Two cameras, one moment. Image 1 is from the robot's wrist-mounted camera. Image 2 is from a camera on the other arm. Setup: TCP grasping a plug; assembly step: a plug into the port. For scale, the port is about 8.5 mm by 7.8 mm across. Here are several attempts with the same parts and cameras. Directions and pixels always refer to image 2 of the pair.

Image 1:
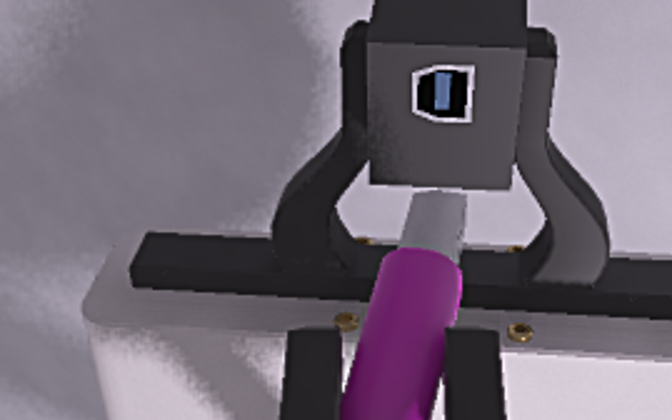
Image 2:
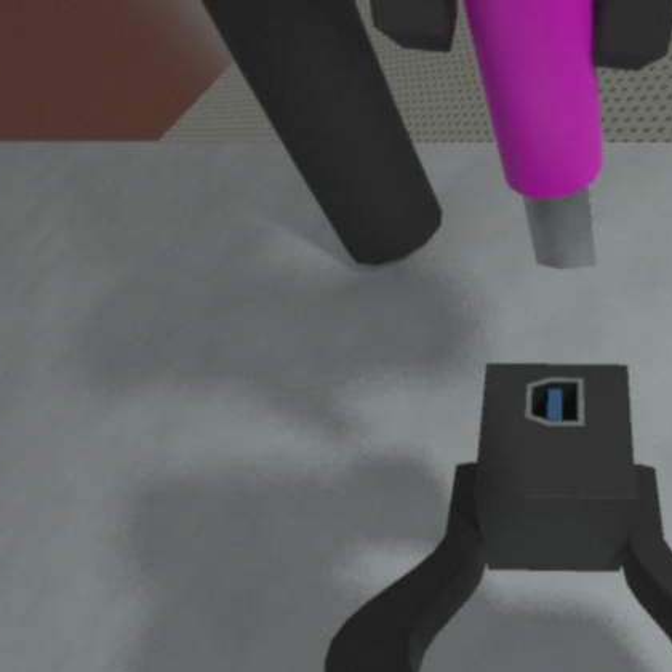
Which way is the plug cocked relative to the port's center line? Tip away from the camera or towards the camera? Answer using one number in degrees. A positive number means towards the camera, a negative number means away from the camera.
-8
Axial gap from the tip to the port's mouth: 29 mm

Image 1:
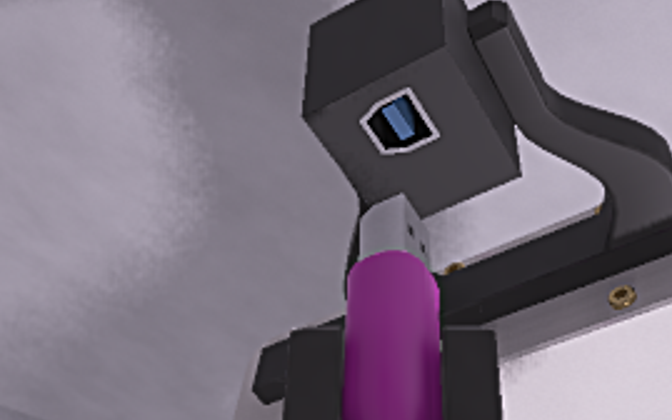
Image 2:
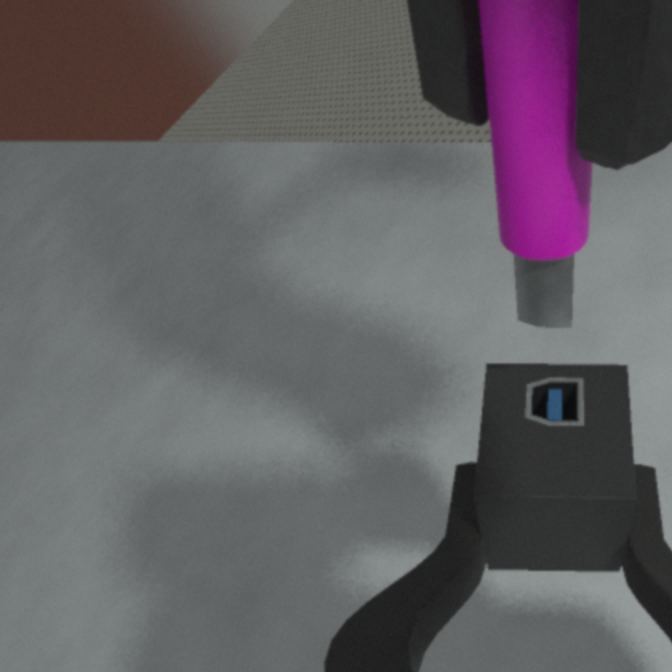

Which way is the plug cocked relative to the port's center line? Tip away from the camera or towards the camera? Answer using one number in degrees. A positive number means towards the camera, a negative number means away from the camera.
0
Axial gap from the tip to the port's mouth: 20 mm

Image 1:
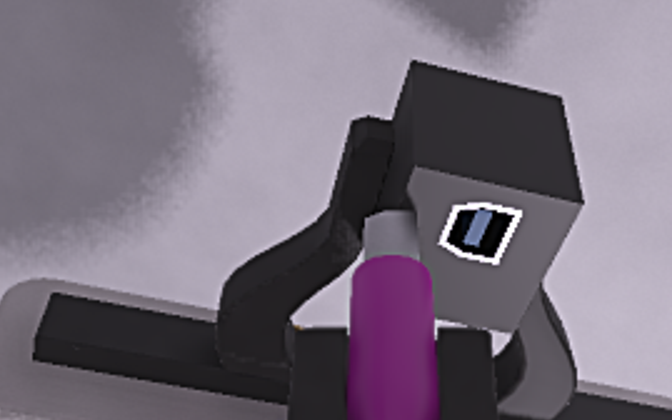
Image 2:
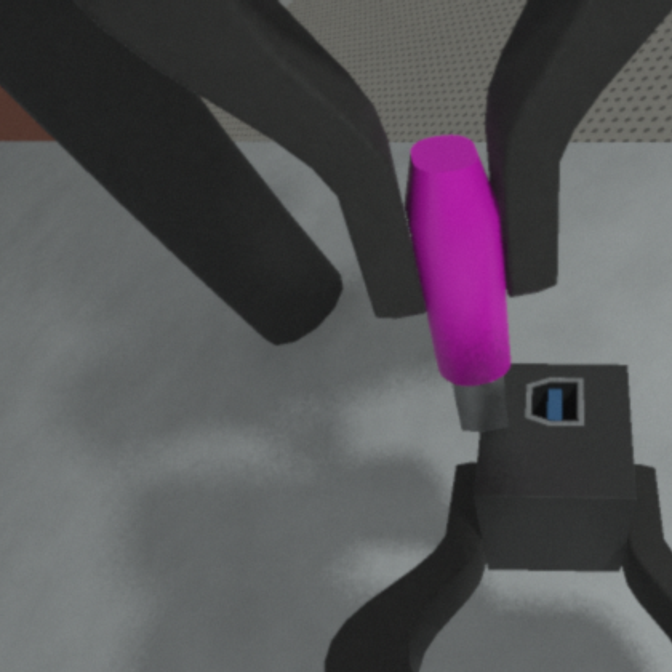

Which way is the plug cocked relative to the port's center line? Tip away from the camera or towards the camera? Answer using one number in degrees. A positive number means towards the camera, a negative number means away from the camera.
4
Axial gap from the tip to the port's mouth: 0 mm
